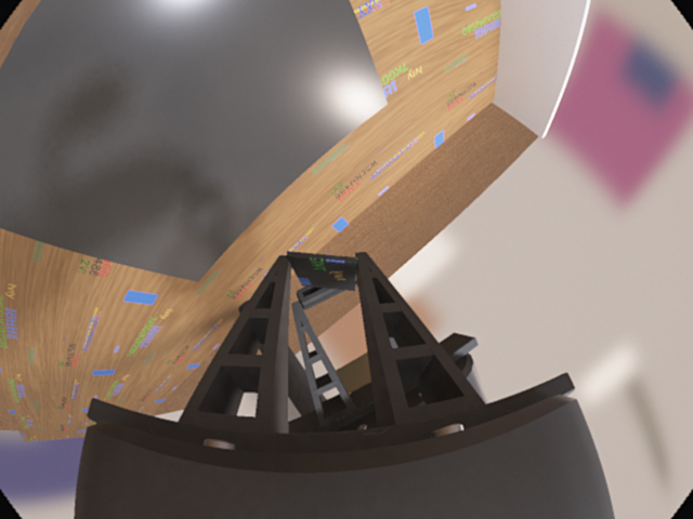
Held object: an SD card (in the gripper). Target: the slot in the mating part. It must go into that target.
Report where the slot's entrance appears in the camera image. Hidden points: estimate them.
(326, 283)
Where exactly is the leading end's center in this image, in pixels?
(328, 286)
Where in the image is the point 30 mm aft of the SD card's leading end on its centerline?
(321, 259)
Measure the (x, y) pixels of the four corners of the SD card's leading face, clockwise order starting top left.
(302, 281), (355, 286), (355, 291), (302, 285)
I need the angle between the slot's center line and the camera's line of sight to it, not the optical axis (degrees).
10°
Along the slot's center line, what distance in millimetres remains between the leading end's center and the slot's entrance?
Hard to tell from nearly end-on: roughly 2 to 15 mm. A look from the side would help.
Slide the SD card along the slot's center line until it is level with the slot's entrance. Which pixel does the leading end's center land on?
(328, 287)
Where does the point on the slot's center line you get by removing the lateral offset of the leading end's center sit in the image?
(326, 282)
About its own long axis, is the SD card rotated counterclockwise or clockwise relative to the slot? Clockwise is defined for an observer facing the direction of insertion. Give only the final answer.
clockwise
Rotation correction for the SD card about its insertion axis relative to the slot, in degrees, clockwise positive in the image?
-34
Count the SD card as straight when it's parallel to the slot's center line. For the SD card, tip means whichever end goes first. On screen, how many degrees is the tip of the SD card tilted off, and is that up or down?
9°, down
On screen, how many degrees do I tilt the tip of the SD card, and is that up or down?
9°, up
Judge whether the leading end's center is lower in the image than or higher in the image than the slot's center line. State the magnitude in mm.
lower, 1.9 mm
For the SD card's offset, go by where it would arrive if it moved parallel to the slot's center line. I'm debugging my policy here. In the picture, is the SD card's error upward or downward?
Downward
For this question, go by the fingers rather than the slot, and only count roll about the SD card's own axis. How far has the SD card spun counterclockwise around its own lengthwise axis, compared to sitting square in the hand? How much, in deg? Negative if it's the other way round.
-10
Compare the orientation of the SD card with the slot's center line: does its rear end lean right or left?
left
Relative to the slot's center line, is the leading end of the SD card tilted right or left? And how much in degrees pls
right, 6°
